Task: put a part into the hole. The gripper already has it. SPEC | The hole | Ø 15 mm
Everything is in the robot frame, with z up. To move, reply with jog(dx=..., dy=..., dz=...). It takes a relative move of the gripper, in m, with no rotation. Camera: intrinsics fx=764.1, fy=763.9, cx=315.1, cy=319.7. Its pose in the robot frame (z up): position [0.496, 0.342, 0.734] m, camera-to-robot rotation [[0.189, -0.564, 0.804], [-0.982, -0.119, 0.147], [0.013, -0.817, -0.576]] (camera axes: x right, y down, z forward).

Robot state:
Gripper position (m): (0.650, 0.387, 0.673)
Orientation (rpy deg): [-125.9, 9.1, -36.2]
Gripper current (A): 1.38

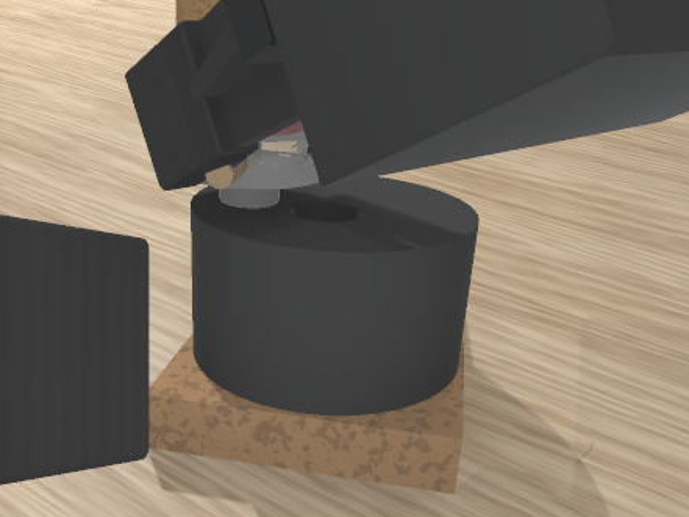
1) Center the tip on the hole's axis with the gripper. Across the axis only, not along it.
jog(dx=-0.002, dy=-0.017, dz=0.000)
